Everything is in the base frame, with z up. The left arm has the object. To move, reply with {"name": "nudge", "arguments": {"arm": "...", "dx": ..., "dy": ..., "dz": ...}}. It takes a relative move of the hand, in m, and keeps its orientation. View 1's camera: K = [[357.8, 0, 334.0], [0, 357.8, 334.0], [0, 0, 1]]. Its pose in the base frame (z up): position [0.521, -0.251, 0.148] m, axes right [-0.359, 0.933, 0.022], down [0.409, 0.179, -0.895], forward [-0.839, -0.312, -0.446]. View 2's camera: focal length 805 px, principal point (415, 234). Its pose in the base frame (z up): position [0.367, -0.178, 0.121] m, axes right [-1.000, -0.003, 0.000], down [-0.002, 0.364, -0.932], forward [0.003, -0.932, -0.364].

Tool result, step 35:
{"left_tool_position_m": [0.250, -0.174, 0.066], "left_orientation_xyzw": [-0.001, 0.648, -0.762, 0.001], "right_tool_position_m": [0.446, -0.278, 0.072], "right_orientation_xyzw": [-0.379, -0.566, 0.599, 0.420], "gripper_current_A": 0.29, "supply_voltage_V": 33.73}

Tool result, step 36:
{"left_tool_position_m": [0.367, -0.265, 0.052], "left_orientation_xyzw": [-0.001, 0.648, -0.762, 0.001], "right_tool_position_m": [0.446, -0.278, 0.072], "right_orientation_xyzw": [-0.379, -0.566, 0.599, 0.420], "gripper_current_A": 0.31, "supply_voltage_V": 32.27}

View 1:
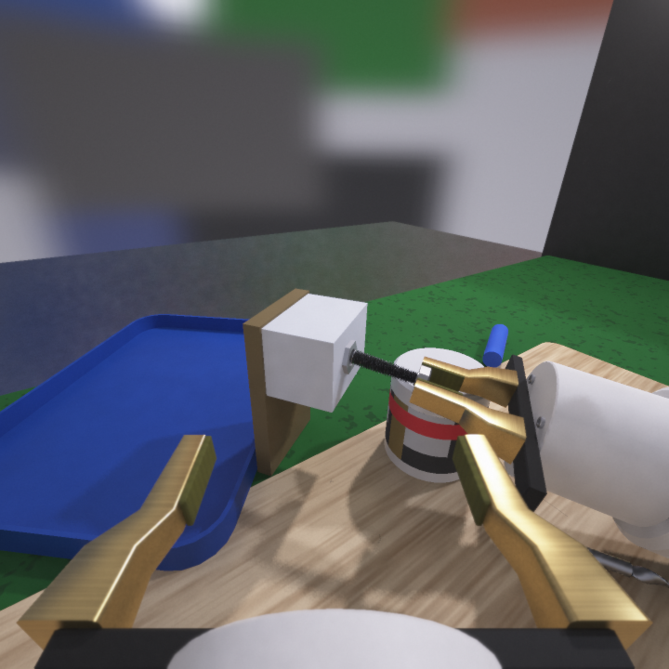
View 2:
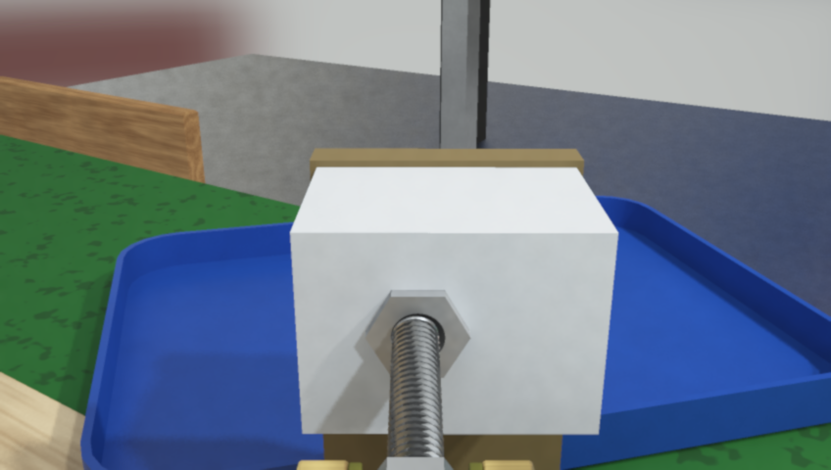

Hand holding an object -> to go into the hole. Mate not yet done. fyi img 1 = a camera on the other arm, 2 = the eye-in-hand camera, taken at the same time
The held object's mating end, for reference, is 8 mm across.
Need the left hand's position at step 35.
[0.250, -0.174, 0.066]
